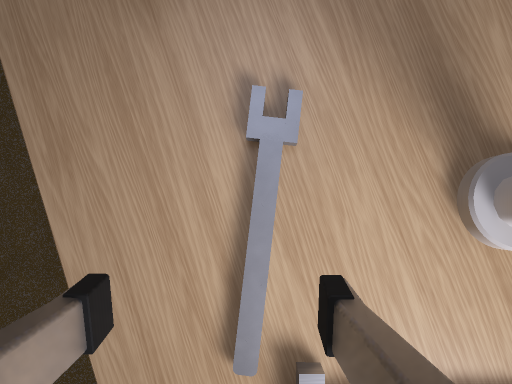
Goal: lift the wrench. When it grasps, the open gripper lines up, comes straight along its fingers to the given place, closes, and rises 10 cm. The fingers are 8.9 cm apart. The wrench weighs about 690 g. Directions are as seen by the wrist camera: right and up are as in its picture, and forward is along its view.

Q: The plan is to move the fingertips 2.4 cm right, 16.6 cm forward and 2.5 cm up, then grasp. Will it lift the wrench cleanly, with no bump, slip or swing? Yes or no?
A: Yes

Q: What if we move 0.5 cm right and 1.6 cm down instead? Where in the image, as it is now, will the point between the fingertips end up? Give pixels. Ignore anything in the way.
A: (226, 339)

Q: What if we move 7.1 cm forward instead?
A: (228, 264)

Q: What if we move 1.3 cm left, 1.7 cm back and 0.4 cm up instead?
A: (174, 305)

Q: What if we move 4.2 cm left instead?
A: (116, 301)

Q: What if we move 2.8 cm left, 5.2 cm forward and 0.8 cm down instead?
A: (178, 285)

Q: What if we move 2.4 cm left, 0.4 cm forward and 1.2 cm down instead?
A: (162, 324)

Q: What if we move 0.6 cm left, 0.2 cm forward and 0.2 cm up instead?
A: (200, 295)

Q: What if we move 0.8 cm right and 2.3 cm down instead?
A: (233, 354)
